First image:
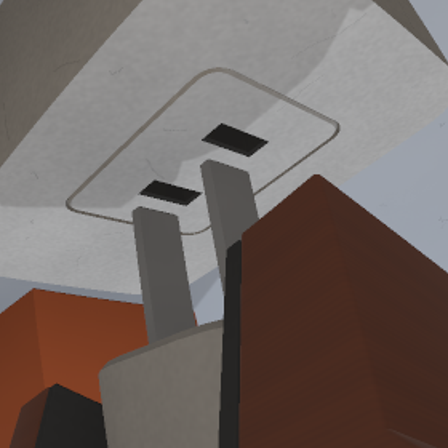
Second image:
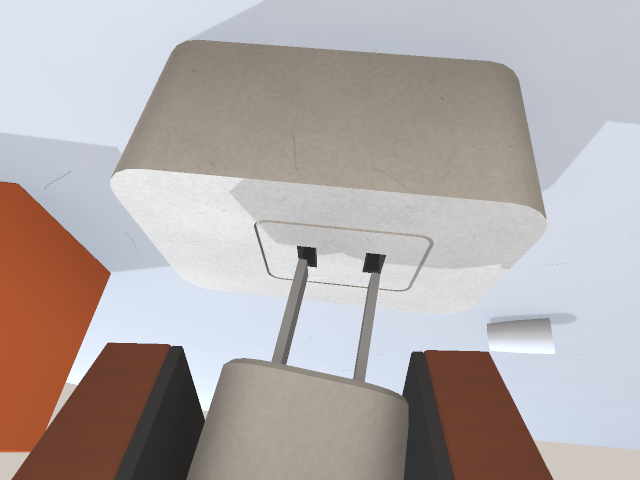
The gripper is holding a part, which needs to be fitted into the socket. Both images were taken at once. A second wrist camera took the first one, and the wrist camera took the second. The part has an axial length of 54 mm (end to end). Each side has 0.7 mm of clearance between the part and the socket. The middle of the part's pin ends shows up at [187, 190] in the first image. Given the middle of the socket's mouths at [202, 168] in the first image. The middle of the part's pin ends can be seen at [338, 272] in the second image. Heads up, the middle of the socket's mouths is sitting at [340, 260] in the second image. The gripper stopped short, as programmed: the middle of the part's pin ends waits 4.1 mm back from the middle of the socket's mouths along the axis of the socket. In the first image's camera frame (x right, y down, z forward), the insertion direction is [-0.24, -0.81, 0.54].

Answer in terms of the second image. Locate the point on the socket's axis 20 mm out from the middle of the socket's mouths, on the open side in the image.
[329, 368]

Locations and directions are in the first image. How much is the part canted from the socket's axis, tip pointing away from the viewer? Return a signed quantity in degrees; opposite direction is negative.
-4

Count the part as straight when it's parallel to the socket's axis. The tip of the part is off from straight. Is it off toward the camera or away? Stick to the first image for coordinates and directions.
toward

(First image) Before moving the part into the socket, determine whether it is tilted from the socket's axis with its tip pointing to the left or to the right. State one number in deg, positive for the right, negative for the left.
4

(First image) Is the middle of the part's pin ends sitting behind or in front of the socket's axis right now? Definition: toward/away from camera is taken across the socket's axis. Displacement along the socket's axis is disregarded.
In front

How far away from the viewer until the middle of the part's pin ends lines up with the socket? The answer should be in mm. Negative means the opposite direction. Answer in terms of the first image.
2.6

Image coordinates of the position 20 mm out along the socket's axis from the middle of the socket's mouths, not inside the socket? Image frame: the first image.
[241, 316]

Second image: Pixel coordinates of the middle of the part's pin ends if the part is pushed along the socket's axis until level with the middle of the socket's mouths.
[340, 252]

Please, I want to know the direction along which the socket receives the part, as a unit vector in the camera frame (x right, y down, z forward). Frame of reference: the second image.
[0.11, -0.87, 0.49]

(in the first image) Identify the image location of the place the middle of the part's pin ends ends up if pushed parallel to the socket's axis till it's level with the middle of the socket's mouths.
[180, 162]

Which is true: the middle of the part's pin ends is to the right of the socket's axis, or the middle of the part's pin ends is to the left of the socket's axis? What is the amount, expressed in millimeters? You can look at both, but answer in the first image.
Left, 2.4 mm

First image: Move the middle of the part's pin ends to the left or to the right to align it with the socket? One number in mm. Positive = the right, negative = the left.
2.4

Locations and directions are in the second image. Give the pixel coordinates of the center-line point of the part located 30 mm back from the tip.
[299, 462]

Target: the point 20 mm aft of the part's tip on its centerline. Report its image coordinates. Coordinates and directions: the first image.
[216, 355]
